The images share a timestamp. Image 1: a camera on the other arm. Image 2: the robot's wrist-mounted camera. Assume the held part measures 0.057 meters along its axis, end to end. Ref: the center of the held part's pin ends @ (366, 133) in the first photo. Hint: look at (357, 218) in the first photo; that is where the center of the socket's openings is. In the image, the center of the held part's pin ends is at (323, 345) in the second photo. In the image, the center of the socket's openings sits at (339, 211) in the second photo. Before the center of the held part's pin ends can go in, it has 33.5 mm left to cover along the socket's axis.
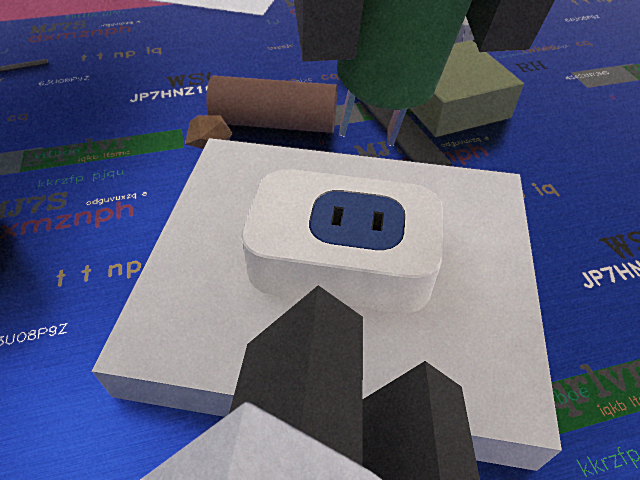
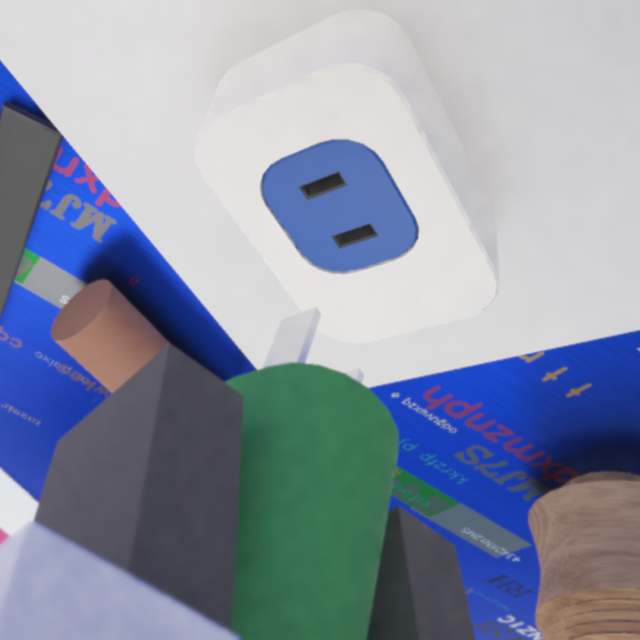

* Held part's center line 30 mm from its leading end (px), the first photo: (400, 22)
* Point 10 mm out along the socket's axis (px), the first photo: (359, 195)
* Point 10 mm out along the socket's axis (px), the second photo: (333, 247)
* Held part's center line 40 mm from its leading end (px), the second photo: (254, 567)
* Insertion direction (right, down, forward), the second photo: [0.22, -0.70, 0.68]
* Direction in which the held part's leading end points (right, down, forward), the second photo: [0.31, -0.58, 0.75]
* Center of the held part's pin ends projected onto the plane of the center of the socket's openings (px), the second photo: (345, 209)
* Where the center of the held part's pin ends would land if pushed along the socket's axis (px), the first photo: (357, 221)
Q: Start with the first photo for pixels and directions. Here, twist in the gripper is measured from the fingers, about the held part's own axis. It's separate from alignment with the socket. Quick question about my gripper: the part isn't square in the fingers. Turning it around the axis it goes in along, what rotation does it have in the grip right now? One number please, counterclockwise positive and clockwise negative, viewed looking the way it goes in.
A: -12°
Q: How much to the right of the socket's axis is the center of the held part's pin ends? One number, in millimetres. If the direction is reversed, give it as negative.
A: 0
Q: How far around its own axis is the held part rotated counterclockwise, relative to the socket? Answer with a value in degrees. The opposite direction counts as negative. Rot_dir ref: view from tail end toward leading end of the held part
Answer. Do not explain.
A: +5
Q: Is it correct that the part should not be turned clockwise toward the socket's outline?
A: No
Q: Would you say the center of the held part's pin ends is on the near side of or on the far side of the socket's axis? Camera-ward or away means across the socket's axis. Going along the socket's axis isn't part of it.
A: Near side
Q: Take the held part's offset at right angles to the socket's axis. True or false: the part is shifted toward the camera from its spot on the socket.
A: True
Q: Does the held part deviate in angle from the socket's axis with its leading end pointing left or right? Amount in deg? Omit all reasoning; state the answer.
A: Left, 9°
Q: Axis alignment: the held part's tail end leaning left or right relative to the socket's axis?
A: Right
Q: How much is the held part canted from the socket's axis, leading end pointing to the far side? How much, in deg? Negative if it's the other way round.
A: 0
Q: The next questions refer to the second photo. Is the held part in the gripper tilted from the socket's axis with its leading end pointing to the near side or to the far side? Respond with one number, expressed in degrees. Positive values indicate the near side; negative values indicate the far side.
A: -8
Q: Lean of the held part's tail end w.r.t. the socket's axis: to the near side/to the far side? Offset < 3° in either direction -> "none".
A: Near side
